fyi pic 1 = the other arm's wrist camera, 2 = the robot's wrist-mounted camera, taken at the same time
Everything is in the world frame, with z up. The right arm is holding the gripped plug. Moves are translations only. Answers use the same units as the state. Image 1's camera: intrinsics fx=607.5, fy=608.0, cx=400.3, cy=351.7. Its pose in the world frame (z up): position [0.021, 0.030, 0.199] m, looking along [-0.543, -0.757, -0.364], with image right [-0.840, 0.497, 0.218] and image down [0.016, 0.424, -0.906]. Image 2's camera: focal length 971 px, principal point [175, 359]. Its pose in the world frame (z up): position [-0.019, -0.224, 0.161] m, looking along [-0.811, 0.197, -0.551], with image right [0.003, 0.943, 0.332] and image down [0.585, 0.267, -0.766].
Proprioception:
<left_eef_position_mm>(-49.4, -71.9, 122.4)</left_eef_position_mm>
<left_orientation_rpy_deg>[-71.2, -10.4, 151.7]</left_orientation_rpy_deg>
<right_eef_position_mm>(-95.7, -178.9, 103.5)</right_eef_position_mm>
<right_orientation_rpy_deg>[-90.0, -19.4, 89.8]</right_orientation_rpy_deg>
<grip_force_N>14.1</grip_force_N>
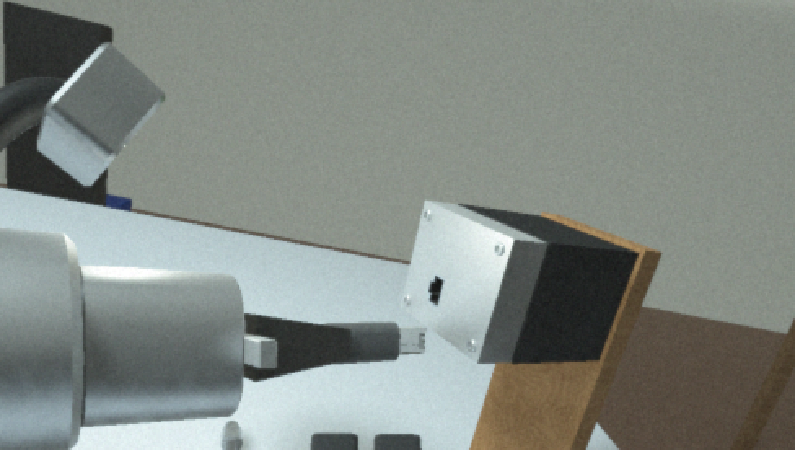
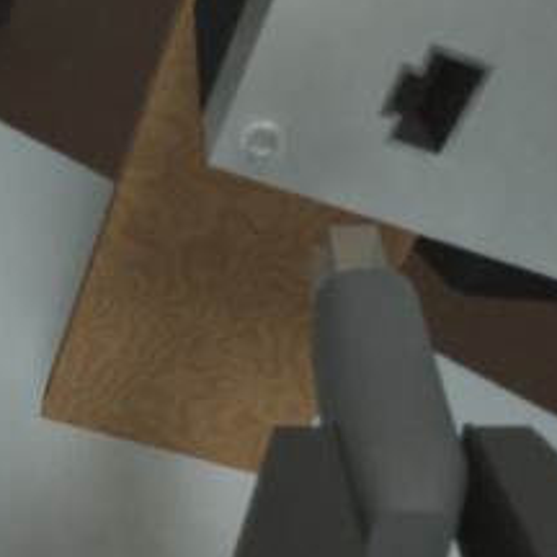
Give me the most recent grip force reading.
14.1 N
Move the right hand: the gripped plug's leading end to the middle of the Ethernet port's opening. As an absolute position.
(-96.1, -177.8, 127.8)
